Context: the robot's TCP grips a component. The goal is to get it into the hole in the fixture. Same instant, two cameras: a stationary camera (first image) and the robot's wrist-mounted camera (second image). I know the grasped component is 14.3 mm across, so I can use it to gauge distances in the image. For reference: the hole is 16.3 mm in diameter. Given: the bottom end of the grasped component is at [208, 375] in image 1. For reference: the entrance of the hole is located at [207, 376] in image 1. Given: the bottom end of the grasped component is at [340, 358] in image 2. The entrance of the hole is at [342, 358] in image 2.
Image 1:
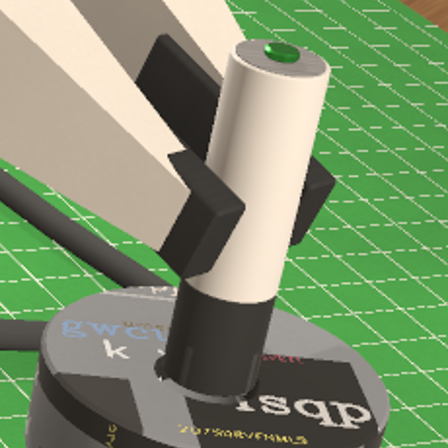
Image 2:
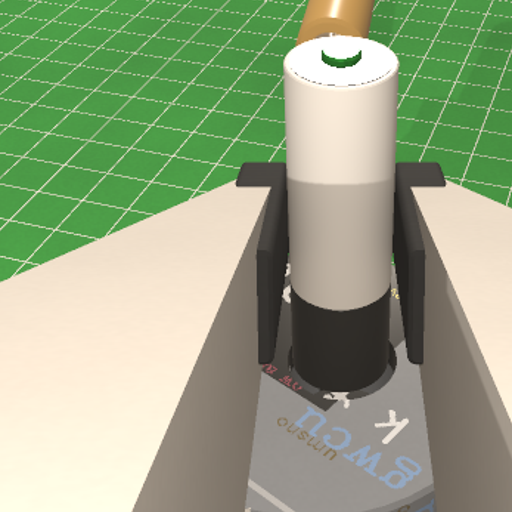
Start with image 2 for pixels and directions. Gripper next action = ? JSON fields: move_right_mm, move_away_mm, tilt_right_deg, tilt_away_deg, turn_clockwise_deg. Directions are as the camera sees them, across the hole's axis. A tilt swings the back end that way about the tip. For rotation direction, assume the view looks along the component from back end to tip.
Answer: {"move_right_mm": 0.3, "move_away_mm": 0.1, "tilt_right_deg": 0, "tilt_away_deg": 0, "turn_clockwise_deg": 0}
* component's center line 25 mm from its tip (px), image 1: [243, 222]
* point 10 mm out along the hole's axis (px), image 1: [221, 317]
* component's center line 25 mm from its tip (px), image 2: [340, 223]
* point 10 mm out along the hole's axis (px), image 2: [342, 307]
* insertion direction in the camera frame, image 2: [0.00, 0.86, 0.51]
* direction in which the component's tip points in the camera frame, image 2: [0.00, 0.86, 0.51]
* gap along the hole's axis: 0 mm
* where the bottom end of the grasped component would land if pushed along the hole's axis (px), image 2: [340, 359]
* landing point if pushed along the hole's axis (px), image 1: [208, 375]
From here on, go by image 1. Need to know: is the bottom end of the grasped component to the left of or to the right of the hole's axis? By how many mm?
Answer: 0 mm
